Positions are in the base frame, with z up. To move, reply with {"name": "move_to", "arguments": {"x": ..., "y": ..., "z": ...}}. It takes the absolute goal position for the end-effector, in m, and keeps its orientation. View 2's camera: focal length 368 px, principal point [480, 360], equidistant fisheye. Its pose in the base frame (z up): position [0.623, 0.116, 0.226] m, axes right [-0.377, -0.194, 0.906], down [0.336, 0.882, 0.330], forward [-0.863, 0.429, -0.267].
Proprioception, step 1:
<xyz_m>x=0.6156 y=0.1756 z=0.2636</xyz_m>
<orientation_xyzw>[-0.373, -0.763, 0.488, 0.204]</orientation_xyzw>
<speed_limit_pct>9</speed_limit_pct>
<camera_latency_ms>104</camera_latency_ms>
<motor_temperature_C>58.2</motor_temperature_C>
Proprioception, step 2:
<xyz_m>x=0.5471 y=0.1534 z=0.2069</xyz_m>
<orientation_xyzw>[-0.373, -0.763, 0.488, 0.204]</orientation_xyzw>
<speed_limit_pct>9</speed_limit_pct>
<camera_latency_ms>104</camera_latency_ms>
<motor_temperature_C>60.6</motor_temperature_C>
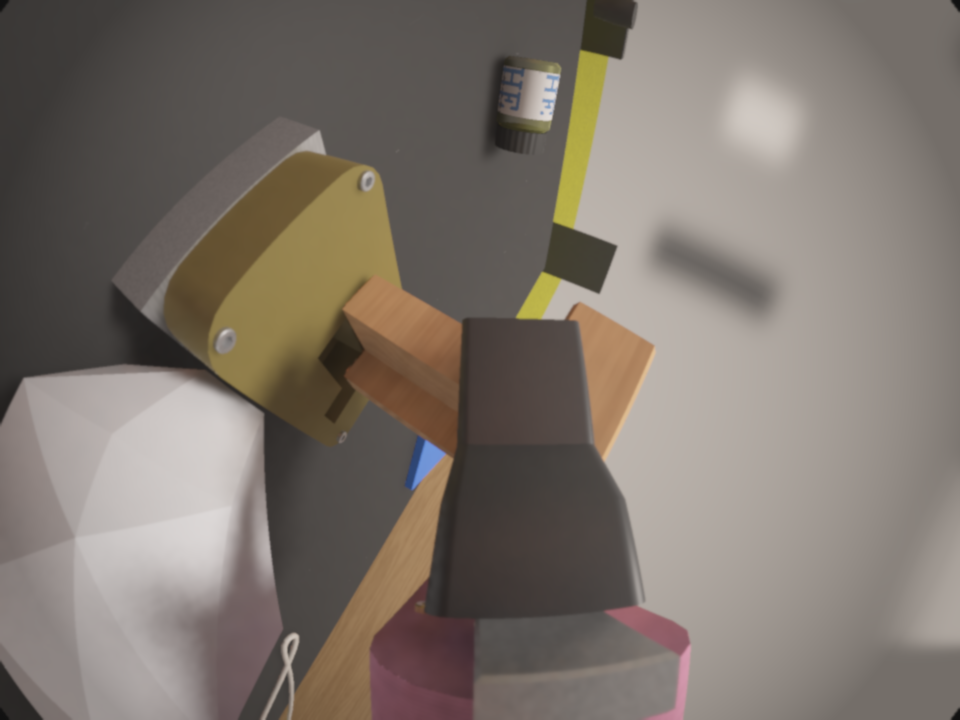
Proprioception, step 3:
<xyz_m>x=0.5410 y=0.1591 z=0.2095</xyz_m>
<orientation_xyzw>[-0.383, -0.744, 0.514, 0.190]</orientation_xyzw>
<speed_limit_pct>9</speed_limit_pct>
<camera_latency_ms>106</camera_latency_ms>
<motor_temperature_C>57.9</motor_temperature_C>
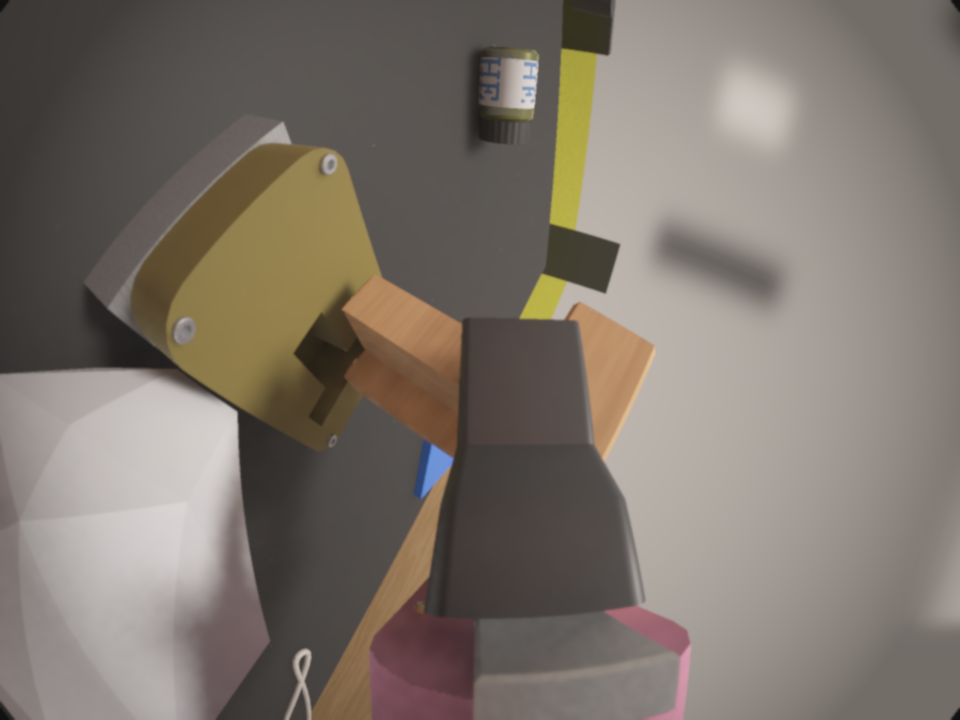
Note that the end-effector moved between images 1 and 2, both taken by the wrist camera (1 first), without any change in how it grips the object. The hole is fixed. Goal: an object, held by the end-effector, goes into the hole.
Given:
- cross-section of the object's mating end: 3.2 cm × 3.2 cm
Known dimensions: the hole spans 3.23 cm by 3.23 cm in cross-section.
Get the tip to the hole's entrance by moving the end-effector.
{"name": "move_to", "arguments": {"x": 0.5524, "y": 0.1690, "z": 0.2045}}
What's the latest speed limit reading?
9%
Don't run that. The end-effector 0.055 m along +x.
{"name": "move_to", "arguments": {"x": 0.5960, "y": 0.1591, "z": 0.2095}}
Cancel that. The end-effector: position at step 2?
x=0.5471 y=0.1534 z=0.2069
